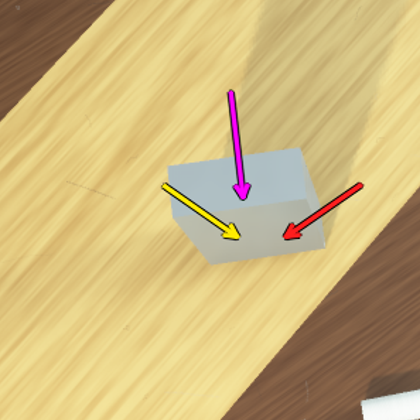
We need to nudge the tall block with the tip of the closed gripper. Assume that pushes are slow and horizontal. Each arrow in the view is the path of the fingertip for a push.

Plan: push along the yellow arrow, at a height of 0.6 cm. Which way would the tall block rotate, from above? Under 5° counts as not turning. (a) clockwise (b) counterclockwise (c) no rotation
b
